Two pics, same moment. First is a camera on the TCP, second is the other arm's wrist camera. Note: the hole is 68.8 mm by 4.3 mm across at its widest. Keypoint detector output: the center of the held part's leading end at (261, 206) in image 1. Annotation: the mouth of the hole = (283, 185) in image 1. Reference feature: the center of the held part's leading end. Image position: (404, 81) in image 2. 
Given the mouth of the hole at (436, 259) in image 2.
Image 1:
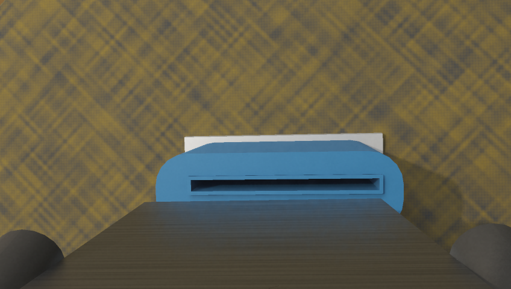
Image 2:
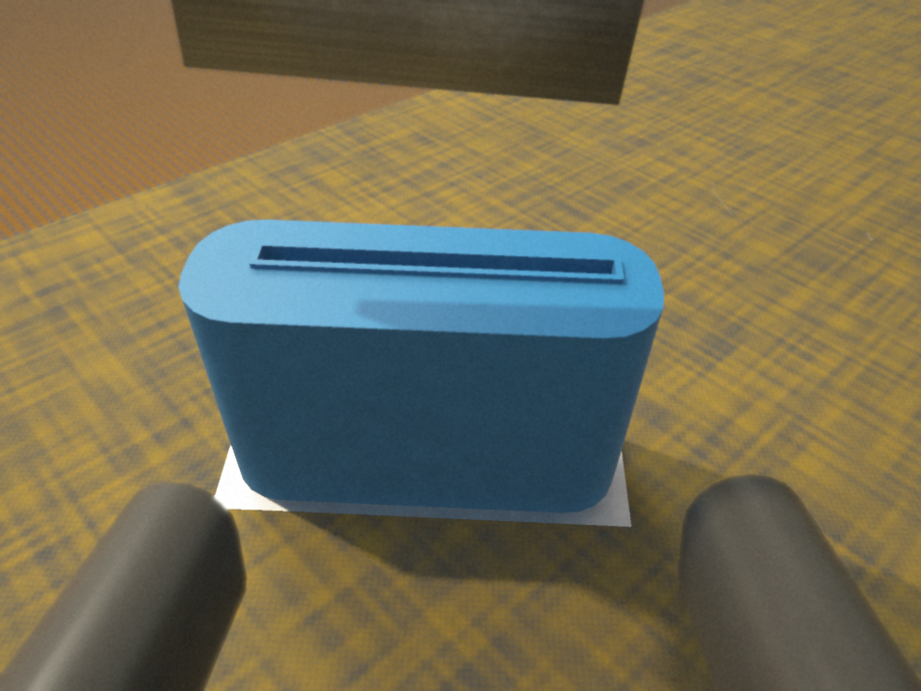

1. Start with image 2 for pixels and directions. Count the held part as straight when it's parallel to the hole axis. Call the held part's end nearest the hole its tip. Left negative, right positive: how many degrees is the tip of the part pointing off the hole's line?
-3°
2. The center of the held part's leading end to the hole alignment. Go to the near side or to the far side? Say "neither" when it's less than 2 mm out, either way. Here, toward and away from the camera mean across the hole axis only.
neither
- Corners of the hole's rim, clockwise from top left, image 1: (190, 180), (379, 178), (379, 190), (191, 191)
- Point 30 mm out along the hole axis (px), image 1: (280, 201)
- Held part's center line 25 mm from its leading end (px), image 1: (258, 227)
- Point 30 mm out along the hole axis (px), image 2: (436, 119)
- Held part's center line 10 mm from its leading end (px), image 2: (405, 18)
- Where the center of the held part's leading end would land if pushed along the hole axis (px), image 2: (410, 259)
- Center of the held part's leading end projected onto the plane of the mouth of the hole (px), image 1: (269, 185)
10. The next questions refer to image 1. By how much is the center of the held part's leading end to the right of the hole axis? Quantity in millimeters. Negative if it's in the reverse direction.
-5
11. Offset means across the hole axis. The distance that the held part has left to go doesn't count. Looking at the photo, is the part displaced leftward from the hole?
Yes
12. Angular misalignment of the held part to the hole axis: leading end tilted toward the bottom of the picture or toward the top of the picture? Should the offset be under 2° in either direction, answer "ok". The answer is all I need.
ok
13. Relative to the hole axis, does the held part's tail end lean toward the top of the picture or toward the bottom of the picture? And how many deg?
0°
